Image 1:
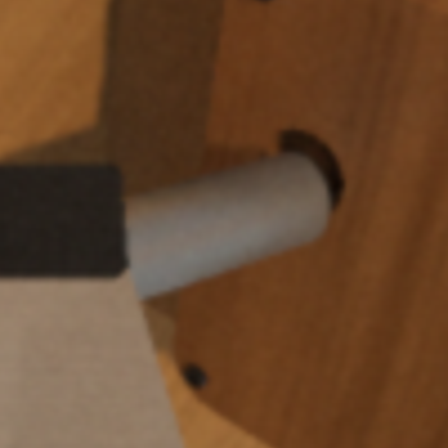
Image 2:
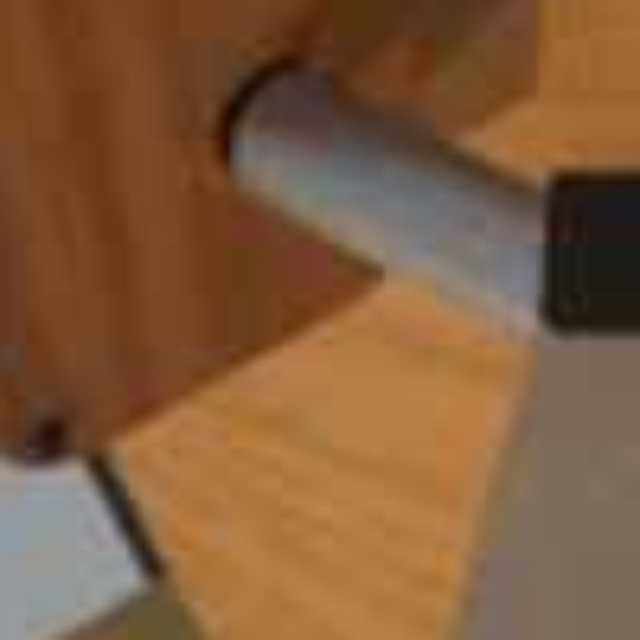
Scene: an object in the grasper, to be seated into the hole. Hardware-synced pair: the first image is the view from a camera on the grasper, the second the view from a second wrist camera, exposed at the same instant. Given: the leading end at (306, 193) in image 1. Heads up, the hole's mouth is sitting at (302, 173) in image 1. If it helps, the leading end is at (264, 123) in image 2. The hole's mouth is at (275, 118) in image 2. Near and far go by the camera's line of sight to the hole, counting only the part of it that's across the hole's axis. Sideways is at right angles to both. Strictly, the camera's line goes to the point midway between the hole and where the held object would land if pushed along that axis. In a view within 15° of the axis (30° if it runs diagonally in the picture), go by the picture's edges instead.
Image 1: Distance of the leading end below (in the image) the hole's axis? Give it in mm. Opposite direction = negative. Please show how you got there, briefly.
Leading end at (306, 193), hole at (302, 173)
Gap along the axis ≈ 1.4 mm
Pushed straight in, it lands at (312, 189)
Its miss has a component of 18.4 px down in the image
Scale that way ≈ 7.65 px/mm
Offset = 18.4 / 7.65 = 2.4 mm
=> 2.4
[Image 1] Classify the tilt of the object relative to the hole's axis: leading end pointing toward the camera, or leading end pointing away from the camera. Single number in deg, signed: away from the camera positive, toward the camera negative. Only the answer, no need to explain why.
-7
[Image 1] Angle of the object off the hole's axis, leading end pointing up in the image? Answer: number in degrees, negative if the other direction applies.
-16
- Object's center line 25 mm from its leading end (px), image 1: (147, 244)
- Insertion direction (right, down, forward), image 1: [0.69, -0.30, 0.66]
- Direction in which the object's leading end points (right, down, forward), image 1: [0.86, -0.14, 0.48]
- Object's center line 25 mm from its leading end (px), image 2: (506, 250)
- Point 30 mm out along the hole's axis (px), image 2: (492, 319)
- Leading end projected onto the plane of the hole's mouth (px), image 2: (255, 114)
